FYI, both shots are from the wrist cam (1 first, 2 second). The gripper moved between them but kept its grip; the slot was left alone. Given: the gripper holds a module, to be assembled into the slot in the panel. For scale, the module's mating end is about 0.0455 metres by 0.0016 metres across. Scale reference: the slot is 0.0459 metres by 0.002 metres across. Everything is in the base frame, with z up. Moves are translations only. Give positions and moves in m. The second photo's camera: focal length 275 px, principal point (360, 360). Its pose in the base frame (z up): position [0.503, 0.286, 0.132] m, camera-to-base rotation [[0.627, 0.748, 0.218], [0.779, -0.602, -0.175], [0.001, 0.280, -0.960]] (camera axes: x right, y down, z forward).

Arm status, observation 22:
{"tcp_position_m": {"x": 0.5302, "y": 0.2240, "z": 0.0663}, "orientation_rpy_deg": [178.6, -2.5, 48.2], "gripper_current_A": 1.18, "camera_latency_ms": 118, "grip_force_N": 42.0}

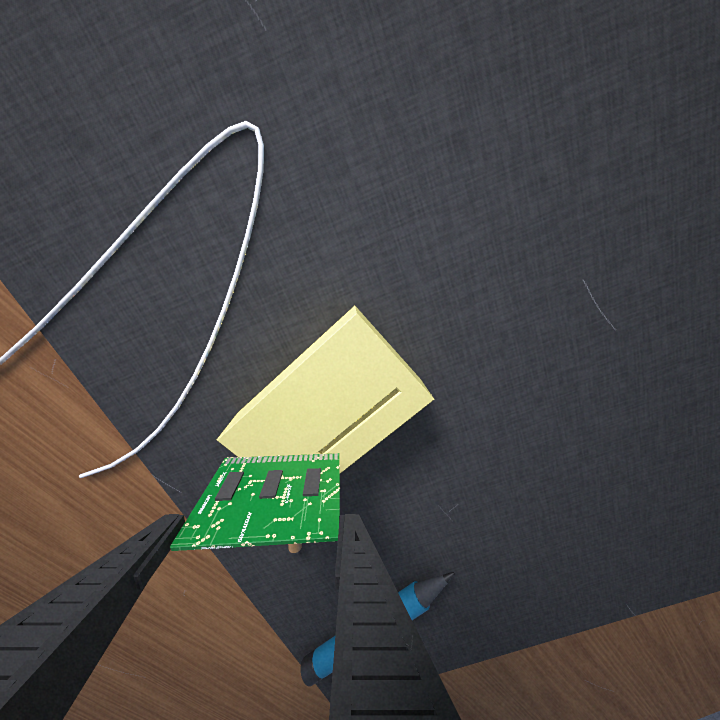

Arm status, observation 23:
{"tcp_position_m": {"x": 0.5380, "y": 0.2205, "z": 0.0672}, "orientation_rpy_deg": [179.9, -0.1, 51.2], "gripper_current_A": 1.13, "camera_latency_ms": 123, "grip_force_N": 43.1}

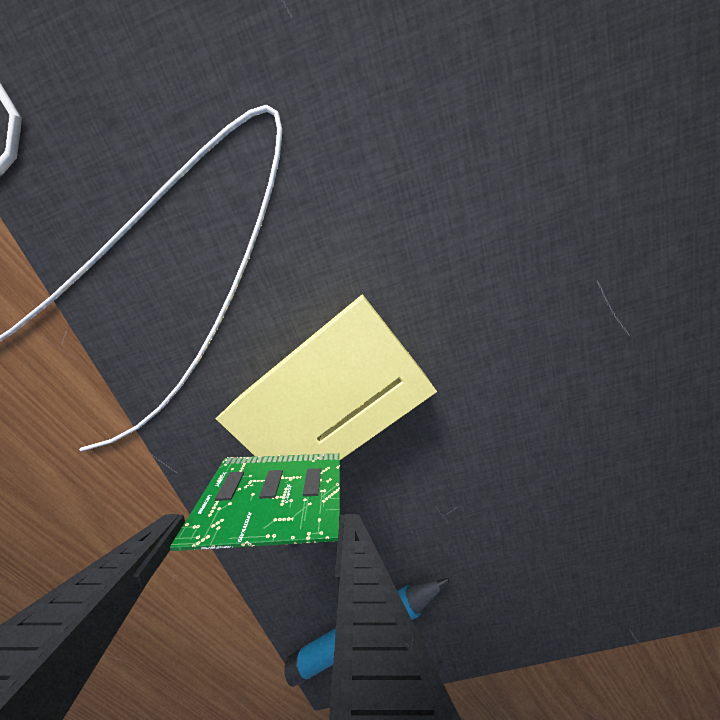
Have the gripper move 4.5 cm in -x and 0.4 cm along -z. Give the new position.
{"x": 0.4930, "y": 0.2205, "z": 0.0632}

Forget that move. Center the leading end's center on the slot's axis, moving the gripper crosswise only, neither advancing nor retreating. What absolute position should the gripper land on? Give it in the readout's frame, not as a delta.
{"x": 0.5458, "y": 0.2529, "z": 0.0672}

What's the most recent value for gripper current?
1.13 A

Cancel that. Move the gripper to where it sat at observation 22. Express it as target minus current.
{"x": -0.0078, "y": 0.0035, "z": -0.0009}
